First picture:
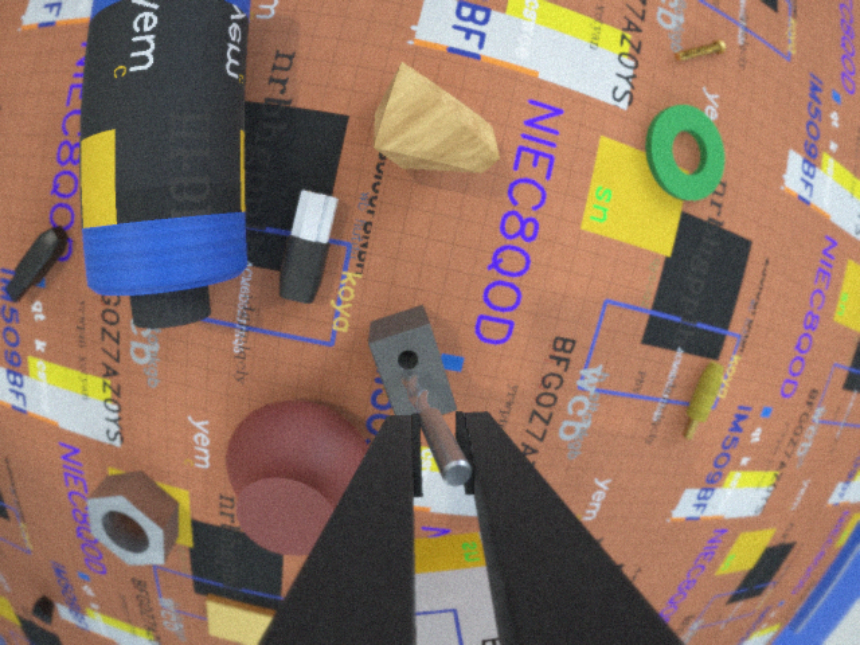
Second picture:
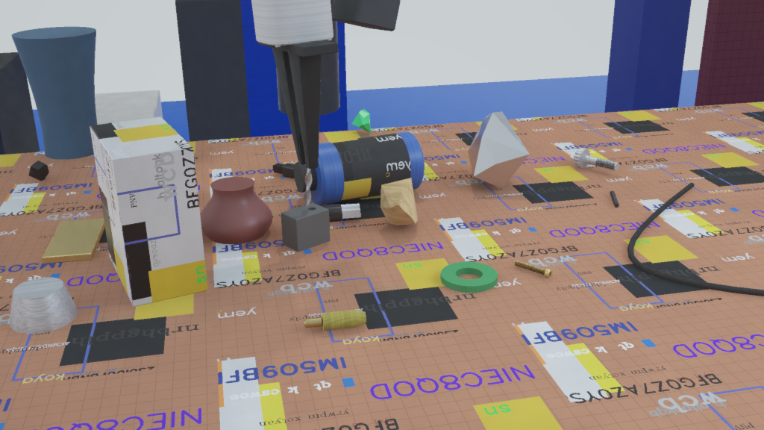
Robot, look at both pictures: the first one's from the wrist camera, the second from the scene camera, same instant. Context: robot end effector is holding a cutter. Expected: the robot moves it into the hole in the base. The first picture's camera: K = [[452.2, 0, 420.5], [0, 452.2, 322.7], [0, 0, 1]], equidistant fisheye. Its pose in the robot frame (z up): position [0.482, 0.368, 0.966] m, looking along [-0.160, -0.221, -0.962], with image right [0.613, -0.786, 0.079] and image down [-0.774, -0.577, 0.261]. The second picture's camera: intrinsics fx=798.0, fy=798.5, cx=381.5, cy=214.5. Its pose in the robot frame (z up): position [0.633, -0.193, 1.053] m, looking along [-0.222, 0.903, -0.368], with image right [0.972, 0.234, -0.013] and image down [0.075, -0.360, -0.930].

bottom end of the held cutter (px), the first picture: (408, 374)
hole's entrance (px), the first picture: (408, 360)
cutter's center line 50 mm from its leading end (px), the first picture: (447, 453)
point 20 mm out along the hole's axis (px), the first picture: (412, 386)
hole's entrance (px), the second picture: (311, 208)
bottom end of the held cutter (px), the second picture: (307, 205)
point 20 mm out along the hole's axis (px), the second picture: (310, 183)
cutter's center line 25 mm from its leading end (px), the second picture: (308, 174)
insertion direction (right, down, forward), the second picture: [0.01, 0.93, 0.37]
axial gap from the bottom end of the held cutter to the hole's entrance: 3 mm
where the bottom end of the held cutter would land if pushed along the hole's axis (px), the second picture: (307, 209)
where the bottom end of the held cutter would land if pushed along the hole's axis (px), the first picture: (408, 371)
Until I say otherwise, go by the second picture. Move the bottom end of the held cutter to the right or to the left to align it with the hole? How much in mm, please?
right, 3 mm
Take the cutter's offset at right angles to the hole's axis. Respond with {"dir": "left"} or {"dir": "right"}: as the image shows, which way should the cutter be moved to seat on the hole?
{"dir": "right"}
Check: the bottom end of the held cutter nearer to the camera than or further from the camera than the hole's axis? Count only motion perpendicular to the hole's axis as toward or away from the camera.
nearer
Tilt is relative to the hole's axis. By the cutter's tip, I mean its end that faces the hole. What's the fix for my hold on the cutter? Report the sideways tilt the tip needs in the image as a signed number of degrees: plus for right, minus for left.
5°
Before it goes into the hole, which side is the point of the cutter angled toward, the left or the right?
It's angled toward the left.
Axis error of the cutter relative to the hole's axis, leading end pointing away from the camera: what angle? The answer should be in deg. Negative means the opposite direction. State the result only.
4
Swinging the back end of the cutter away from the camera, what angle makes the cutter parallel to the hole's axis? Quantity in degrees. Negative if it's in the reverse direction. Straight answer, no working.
4
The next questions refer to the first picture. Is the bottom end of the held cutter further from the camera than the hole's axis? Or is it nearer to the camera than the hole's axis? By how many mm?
further, 3 mm
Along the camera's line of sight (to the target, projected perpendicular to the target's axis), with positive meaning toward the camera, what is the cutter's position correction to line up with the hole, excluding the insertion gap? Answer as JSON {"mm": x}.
{"mm": 3}
